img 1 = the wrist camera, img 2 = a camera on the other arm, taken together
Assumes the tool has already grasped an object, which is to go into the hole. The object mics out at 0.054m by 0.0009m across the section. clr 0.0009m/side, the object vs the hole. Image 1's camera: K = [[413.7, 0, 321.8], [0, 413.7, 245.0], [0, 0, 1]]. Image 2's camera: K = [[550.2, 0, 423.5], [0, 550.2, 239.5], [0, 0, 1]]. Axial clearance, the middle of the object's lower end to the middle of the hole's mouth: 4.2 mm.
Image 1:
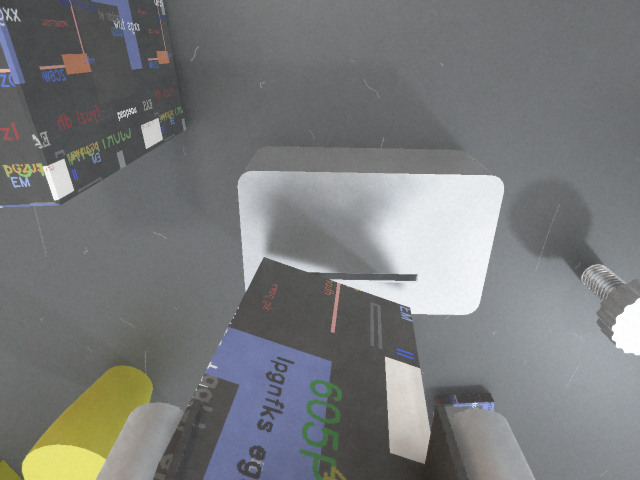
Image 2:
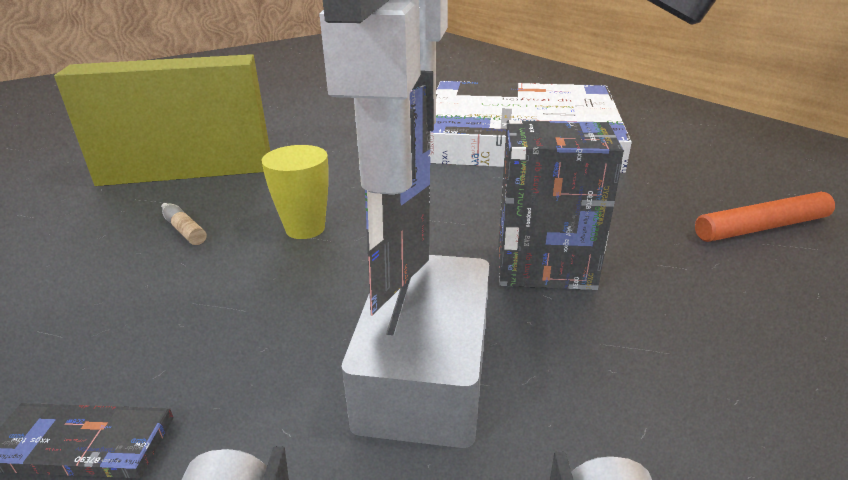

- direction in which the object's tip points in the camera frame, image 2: [-0.01, 0.89, 0.45]
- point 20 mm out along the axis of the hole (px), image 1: (340,309)

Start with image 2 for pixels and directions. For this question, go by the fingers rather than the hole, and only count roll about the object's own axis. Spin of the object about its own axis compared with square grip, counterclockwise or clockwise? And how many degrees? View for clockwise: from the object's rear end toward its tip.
clockwise, 18°
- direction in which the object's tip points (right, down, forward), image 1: [0.10, -0.43, 0.90]
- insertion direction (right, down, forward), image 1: [0.01, -0.44, 0.90]
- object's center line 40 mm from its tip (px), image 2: (401,204)

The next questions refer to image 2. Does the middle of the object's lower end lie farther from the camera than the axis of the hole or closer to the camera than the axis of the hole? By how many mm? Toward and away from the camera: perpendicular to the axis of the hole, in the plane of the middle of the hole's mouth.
farther, 1 mm

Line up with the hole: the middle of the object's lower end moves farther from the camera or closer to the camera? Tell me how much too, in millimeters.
closer, 1 mm
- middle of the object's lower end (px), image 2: (402,285)
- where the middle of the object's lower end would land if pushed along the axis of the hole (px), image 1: (337,277)
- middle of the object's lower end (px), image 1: (337,283)
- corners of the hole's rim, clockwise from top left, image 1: (260,272), (417,275), (416,281), (260,278)

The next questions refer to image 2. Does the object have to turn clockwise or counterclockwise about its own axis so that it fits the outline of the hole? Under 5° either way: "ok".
counterclockwise

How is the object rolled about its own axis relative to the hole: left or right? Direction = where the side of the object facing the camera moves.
left
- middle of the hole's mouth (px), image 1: (338,277)
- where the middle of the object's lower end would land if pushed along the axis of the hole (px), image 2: (402,293)
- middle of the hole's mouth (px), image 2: (402,293)

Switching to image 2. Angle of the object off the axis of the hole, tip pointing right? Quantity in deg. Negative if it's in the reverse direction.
-2

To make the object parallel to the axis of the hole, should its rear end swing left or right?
left

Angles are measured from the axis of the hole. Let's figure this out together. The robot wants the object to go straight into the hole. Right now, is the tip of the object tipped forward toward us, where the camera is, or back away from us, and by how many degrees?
Forward toward us, 5 degrees.

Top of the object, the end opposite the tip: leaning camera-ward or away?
Away
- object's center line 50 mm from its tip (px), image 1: (322,389)
